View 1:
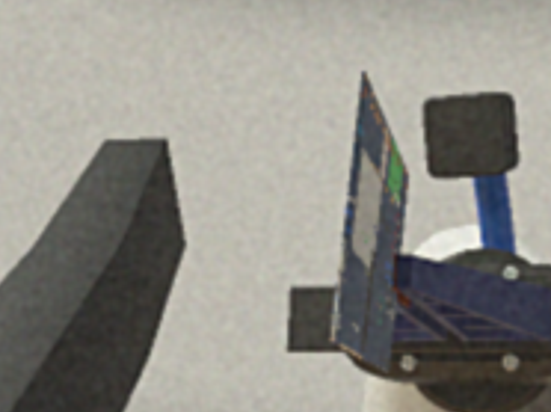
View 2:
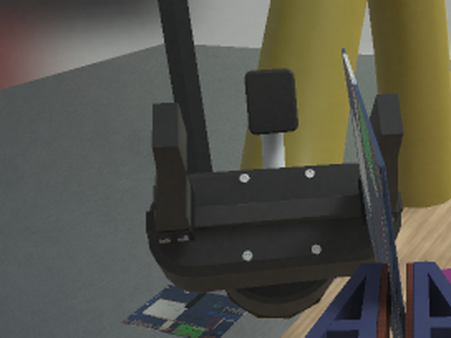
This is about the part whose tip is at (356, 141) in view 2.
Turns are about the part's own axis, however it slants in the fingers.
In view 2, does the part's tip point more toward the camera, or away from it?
Away
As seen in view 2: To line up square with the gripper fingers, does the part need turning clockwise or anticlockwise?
Clockwise
